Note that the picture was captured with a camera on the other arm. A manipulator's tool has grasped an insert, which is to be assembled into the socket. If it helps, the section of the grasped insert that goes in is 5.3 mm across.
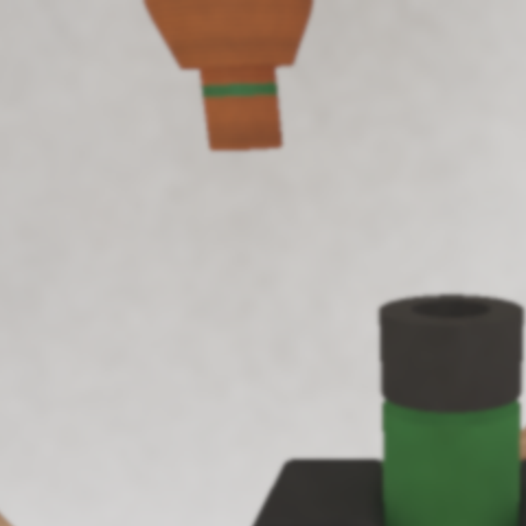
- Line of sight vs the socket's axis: 78 degrees
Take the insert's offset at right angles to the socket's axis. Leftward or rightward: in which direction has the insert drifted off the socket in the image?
Leftward
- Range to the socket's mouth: 7.5 cm
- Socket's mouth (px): x=451, y=308
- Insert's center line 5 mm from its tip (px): x=238, y=73
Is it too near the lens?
No
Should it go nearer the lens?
Yes
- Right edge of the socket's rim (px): x=491, y=307
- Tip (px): x=246, y=149
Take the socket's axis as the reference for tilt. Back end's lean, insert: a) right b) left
b
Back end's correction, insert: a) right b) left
a
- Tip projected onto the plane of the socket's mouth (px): x=258, y=301
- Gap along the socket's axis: 11.0 mm
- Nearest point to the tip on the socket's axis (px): x=451, y=151
